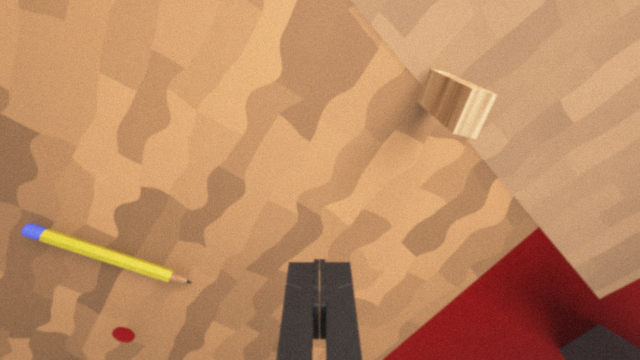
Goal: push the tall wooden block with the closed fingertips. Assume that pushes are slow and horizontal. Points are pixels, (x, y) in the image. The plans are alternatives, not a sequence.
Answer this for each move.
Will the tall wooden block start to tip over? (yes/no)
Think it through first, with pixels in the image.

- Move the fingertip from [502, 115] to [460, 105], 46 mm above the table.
Center of mass: [449, 99]
The push is 46 mm up, and the edge of the base is 6 mm past the center of mass.
Tipping takes table friction over about 0.1, and most tables have more.
Answer: yes

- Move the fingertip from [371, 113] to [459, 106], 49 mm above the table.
Center of mass: [449, 99]
The push is 49 mm up, and the edge of the base is 7 mm past the center of mass.
Tipping takes table friction over about 0.1, and most tables have more.
Answer: yes
